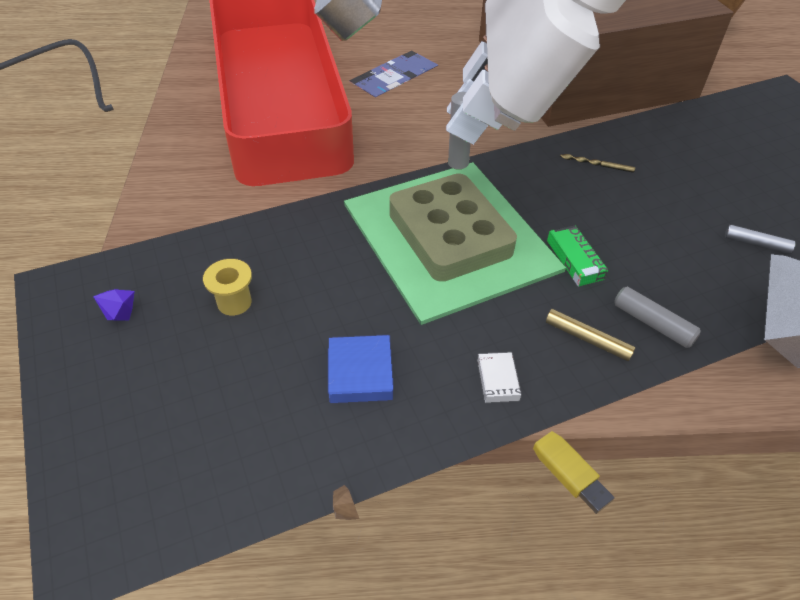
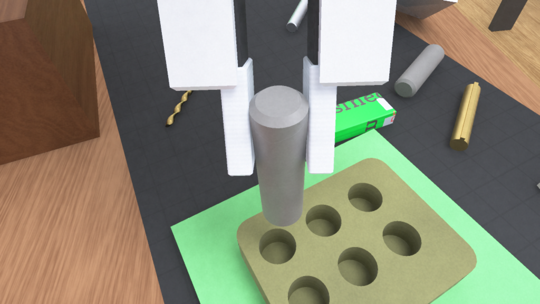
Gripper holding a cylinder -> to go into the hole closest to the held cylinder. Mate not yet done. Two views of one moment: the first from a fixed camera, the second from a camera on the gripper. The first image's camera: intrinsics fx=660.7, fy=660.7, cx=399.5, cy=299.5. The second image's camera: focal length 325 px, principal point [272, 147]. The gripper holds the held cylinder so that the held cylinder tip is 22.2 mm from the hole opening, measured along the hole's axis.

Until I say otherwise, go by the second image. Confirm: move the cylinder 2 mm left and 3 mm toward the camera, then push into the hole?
Yes. It's already straight, so go ahead.

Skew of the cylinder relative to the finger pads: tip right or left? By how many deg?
right, 1°

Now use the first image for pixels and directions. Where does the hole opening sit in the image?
[451, 188]

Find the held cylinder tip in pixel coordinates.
[458, 164]

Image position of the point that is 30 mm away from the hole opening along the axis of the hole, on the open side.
[454, 152]

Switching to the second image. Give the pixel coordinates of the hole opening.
[277, 245]

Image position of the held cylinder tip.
[282, 210]

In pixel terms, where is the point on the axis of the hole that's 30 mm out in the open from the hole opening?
[275, 206]

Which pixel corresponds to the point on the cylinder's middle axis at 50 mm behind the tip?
[278, 105]

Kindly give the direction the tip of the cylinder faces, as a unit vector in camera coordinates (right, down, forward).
[0.04, 0.64, 0.77]

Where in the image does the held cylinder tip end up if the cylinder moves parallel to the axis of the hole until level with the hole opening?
[283, 238]

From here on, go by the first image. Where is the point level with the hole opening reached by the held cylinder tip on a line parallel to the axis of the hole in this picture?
[455, 190]

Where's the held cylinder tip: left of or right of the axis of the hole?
right

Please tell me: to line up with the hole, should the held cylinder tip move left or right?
left

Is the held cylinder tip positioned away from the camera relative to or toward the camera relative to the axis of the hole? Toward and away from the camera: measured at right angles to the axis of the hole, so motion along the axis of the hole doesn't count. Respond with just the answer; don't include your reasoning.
toward

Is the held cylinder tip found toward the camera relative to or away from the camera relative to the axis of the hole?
toward
